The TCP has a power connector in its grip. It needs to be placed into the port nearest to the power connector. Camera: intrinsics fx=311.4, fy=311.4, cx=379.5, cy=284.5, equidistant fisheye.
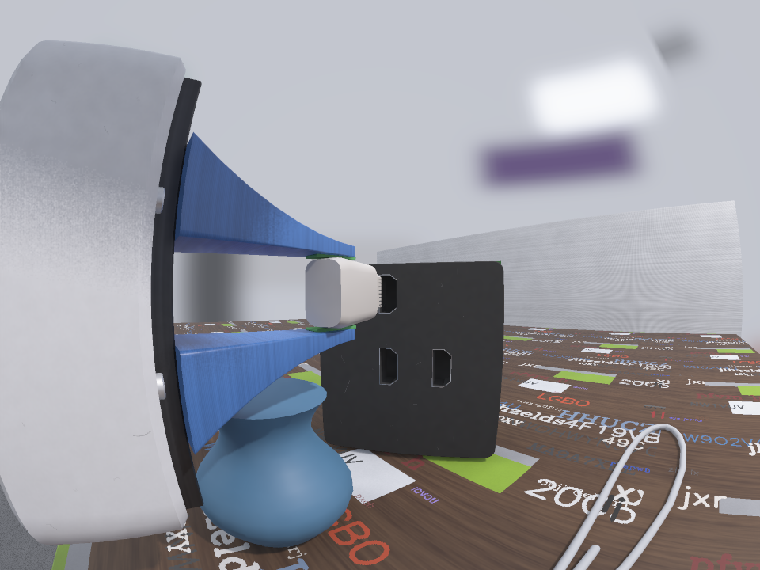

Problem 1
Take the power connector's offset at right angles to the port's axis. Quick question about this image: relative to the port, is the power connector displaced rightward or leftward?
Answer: It's displaced leftward.
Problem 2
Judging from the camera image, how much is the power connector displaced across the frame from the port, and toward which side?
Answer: 3.0 mm toward the left
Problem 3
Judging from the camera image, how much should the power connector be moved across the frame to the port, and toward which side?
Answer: 3.0 mm toward the right
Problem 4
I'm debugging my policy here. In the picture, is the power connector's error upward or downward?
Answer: Upward
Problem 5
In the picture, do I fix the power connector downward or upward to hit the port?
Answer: Fix it downward in the picture.
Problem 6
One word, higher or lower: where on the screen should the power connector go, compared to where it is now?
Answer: lower
